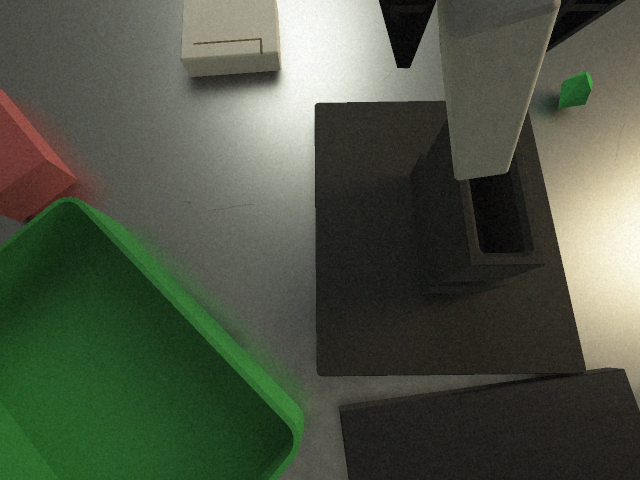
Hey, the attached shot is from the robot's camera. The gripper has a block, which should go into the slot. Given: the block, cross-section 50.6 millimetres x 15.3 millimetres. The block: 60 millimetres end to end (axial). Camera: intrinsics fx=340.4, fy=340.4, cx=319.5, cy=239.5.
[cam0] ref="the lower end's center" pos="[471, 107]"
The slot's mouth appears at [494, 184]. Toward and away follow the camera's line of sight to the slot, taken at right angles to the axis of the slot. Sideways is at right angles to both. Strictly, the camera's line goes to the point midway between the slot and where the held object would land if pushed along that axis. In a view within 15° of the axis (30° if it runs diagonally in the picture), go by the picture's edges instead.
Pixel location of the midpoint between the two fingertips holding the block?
[457, 37]

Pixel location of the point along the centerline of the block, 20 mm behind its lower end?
[474, 65]

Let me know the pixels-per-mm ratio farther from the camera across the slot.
2.4

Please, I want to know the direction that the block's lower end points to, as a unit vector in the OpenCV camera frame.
[0.37, 0.23, 0.90]

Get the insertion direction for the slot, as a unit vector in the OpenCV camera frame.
[0.01, 0.29, 0.96]

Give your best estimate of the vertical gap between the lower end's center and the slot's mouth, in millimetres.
20.3

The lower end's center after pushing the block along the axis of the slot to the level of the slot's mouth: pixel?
[449, 142]

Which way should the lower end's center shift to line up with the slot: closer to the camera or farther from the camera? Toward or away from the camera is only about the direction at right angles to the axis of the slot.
Closer

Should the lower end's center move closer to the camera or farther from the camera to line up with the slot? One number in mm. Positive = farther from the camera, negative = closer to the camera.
-4.2

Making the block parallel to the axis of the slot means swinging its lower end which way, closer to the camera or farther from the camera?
Closer

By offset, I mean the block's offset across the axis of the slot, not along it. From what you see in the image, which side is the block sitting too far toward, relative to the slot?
The left

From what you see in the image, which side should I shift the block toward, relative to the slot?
The right

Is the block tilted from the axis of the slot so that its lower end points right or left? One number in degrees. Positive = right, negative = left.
+14

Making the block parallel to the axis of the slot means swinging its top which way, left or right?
Right

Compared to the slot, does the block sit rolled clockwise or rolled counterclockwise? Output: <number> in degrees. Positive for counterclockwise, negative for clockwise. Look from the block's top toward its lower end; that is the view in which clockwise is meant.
-1
